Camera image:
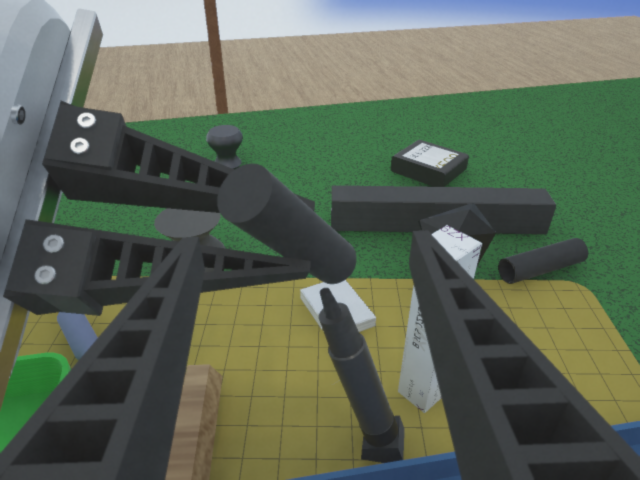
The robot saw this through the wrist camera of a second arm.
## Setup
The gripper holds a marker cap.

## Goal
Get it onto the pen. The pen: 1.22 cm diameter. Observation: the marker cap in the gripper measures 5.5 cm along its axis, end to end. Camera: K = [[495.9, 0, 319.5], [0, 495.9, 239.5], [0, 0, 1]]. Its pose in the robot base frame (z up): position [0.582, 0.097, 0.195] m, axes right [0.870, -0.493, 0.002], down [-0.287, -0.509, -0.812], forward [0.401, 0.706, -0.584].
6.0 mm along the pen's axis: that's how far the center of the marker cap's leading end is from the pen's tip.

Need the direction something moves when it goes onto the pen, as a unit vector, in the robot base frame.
[0.24, -0.20, -0.95]

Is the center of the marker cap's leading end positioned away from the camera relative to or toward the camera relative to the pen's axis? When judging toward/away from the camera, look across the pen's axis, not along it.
away

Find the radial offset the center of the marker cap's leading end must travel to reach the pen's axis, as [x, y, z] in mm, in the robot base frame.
[-7.7, -2.7, -1.4]
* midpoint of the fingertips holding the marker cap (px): (310, 240)
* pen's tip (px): (324, 290)
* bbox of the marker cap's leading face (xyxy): [314, 240, 356, 284]

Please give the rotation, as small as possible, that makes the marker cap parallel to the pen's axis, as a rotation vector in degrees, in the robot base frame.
[-21, 24, -10]

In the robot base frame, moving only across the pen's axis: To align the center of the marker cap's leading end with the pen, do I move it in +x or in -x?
-x

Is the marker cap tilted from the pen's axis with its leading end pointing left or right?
right

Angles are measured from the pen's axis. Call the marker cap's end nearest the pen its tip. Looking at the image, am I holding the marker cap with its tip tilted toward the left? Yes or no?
No
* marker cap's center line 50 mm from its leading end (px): (255, 201)
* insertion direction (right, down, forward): [0.31, 0.80, 0.51]
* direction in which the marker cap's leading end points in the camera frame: [0.42, 0.34, 0.84]
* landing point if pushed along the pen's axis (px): (340, 275)
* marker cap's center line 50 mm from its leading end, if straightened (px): (284, 125)

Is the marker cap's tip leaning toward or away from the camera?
It's leaning away from the camera.

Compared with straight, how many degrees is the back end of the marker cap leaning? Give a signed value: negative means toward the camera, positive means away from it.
-29.8°

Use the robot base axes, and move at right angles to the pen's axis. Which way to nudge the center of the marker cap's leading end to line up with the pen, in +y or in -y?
-y
